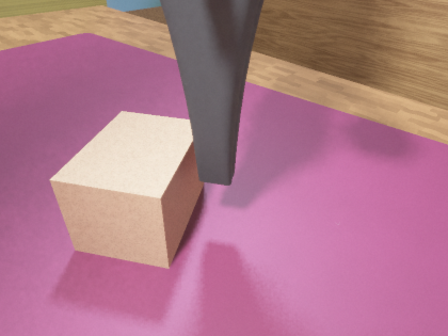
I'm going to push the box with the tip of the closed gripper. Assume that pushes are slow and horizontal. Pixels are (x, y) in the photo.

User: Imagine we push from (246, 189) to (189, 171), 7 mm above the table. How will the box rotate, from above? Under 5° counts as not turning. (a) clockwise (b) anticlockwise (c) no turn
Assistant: b
